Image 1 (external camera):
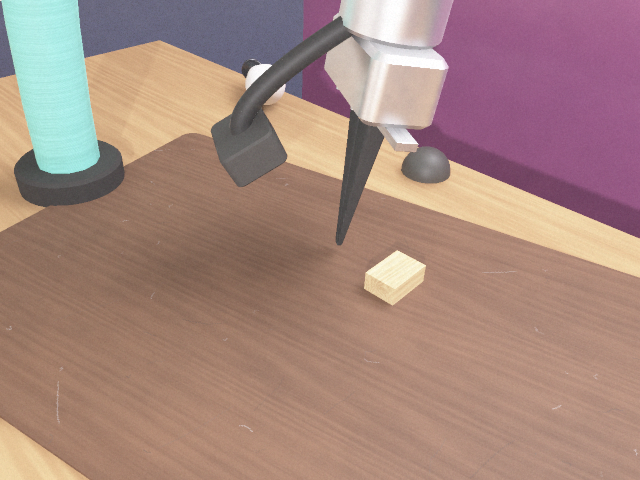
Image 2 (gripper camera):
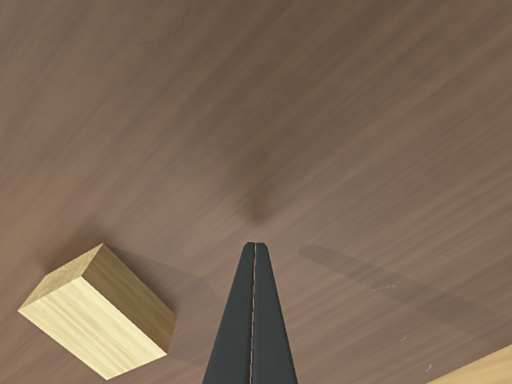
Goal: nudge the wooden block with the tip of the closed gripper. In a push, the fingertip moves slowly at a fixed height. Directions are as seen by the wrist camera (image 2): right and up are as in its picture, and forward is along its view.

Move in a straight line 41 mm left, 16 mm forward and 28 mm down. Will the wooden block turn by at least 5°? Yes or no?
Yes
